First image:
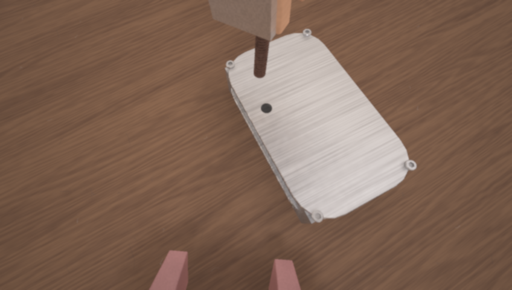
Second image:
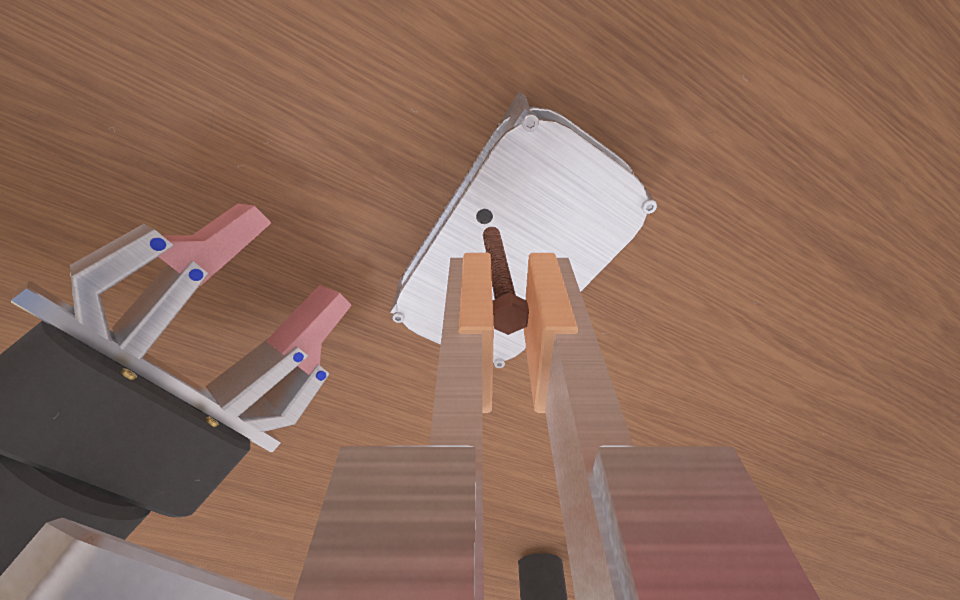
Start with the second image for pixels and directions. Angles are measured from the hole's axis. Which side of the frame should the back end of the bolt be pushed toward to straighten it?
Left
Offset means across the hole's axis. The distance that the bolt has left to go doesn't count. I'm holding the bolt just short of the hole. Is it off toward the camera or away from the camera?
It's off toward the camera.
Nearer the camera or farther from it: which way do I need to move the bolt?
Farther from it.
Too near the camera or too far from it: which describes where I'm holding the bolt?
Too near the camera.
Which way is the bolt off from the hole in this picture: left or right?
right
